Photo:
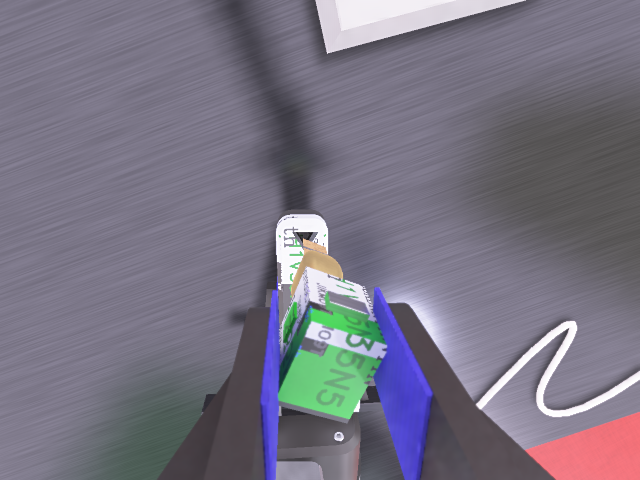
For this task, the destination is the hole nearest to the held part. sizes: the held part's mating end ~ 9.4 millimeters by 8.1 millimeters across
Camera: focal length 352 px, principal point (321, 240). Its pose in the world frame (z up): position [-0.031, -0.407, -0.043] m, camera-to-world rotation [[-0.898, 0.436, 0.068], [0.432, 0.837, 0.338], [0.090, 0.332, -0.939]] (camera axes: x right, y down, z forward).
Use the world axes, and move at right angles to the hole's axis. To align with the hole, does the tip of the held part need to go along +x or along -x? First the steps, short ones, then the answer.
Move right ≈ -1.9 mm, along [-0.94, 0.33, 0.01]
Move to the far side ≈ -1.4 mm, along [0.33, 0.94, 0.00]
x: -1.9 × -0.94 + -1.4 × 0.33 = 1.3 mm
Answer: +x
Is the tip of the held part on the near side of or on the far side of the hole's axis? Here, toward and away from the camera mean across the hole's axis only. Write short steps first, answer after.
Tip at (311, 248), hole at (305, 239)
Gap along the axis ≈ 7.6 mm
Pushed straight in, it lands at (310, 241)
Its miss has a component of 3.2 px to the far side
Scale that way ≈ 2.35 px/mm
Offset = 3.2 / 2.35 = 1.4 mm
Answer: Far side
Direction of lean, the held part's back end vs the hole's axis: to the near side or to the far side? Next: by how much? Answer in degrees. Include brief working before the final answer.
Tip at (311, 248)
50 mm back along its center line: (322, 320)
If it were straight, that would be at (322, 320)
The difference has a component of 0.0 px to the near side
At about 3.49 px/mm, that's 0.0 / 3.49 = 0.0 mm
Its back end leans asin(0.0 / 50) = 0° that way
Answer: 0 degrees
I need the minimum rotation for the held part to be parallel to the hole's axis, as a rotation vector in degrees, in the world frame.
[0, 0, 0]
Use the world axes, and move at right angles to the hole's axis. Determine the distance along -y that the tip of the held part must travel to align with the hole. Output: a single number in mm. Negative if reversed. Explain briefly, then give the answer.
Move right ≈ -1.9 mm, along [-0.94, 0.33, 0.01]
Move to the far side ≈ -1.4 mm, along [0.33, 0.94, 0.00]
y: -1.9 × 0.33 + -1.4 × 0.94 = -1.9 mm
Answer: 1.9
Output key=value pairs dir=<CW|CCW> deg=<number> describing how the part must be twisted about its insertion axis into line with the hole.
dir=CCW deg=22
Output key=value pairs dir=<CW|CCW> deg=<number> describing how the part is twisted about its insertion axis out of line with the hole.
dir=CW deg=22
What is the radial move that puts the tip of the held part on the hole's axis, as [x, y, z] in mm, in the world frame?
[1.3, -1.9, 0.0]
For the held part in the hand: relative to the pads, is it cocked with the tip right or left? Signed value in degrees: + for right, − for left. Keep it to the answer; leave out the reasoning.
0
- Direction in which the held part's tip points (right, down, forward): [-0.08, -0.33, 0.94]
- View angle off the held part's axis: 21 degrees
